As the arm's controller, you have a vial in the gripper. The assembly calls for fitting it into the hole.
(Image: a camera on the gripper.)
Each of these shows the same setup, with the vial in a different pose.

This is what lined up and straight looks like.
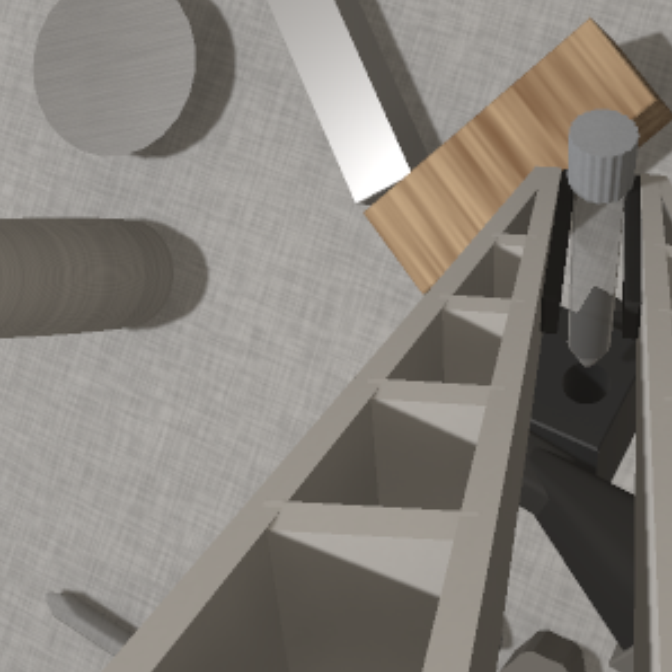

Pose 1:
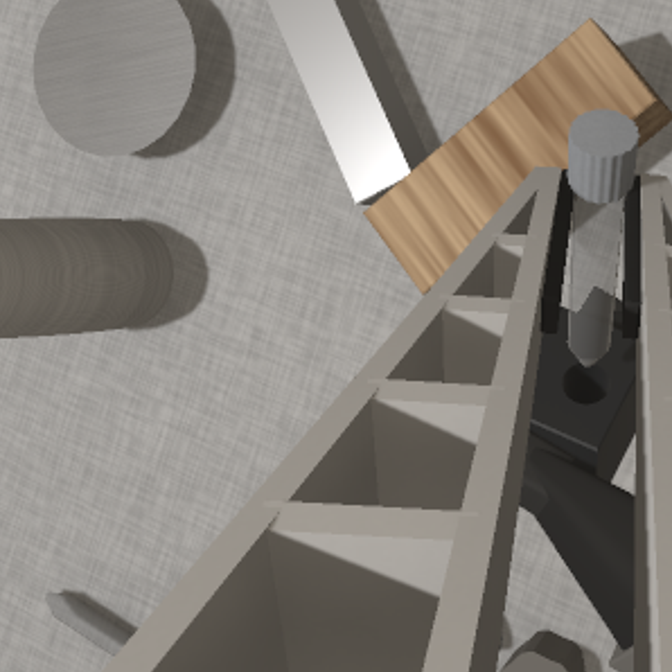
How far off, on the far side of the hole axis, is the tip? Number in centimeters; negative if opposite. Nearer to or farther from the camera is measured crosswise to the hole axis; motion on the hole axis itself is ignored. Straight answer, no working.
0.0
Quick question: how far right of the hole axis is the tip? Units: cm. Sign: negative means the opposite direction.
0.0

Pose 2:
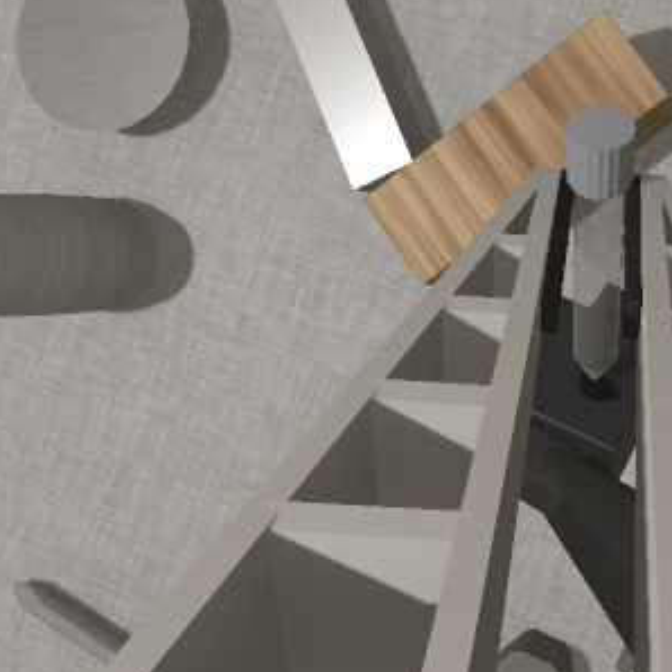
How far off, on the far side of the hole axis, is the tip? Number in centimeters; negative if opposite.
-0.2
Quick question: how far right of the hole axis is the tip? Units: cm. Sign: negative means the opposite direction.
-0.2

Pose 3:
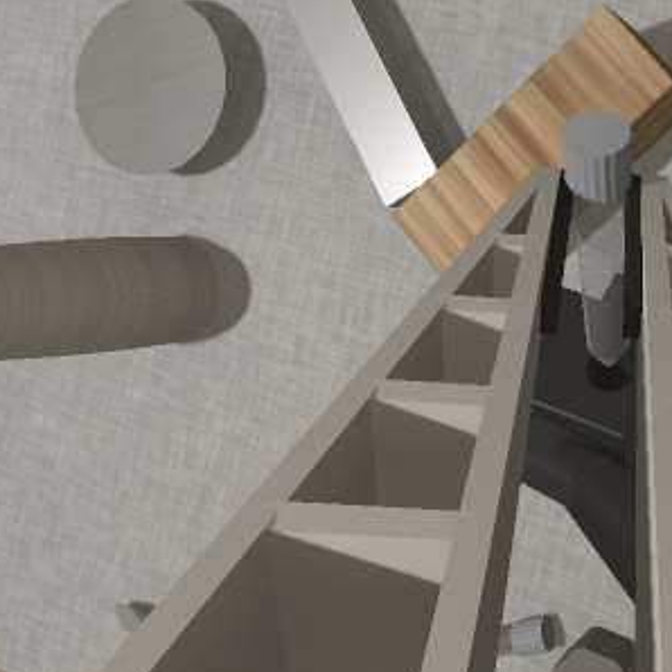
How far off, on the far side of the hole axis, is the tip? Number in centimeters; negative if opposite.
0.0
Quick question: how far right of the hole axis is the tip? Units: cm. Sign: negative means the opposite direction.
0.0

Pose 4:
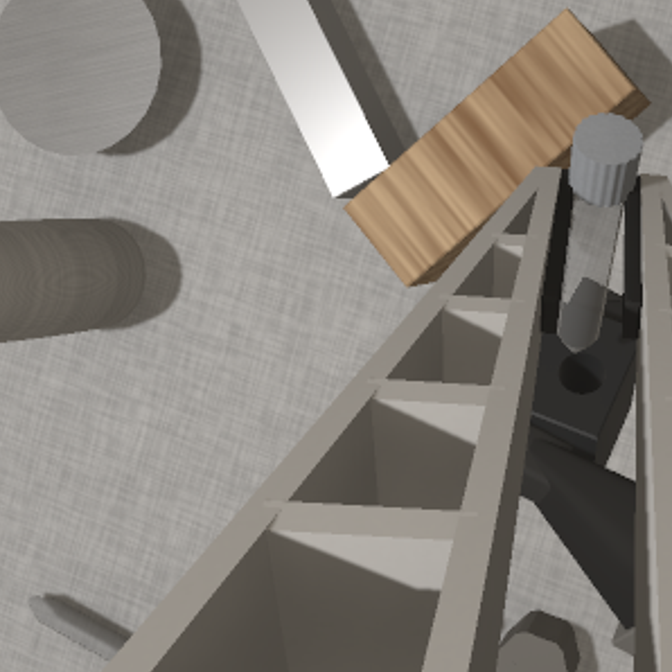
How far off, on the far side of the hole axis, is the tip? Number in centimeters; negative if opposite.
0.0
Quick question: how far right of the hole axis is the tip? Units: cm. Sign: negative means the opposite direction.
-0.2

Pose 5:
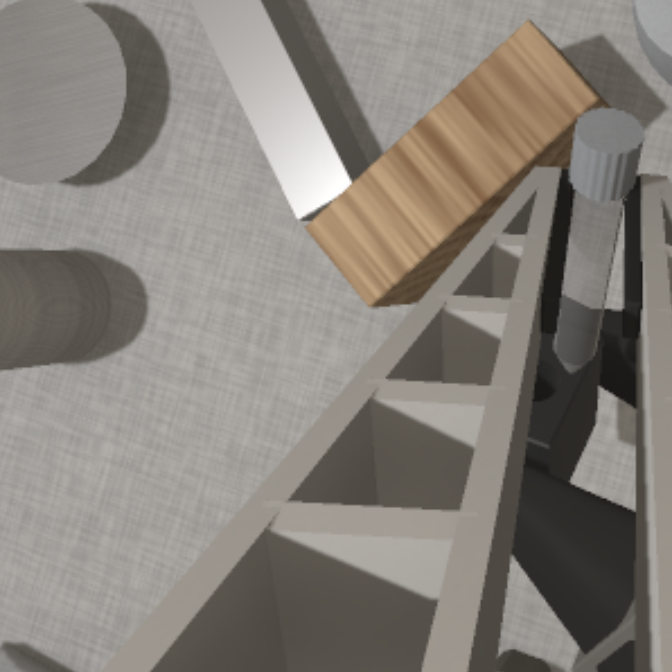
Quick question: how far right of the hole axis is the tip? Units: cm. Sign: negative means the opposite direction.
0.8

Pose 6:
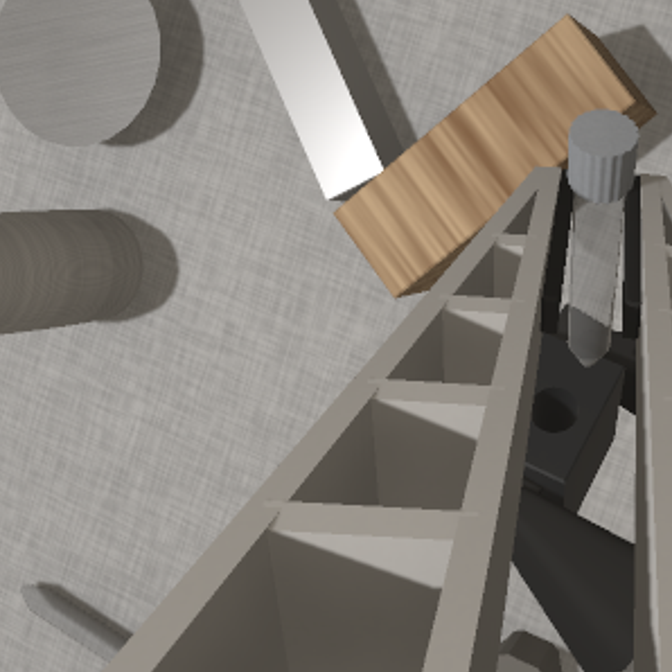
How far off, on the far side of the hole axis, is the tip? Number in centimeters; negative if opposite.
0.8
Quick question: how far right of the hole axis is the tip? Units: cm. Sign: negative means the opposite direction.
0.6

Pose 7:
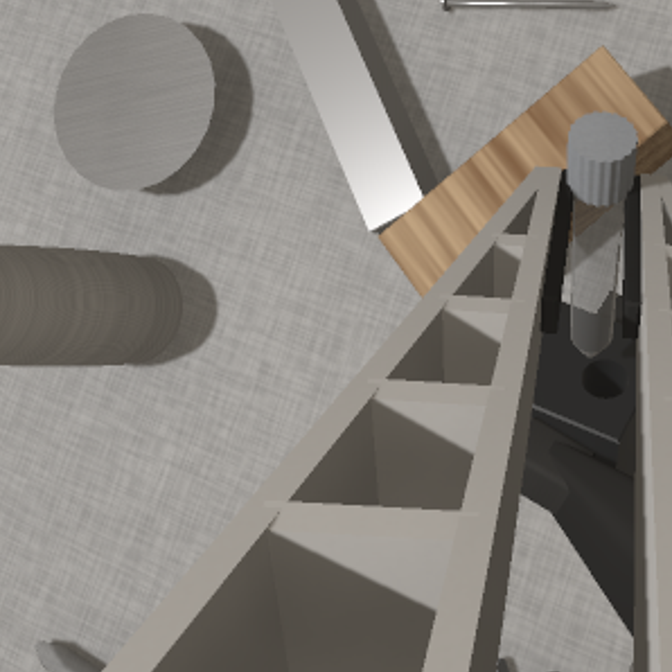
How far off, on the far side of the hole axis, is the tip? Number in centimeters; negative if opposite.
0.1
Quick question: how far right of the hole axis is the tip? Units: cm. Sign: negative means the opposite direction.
-0.4
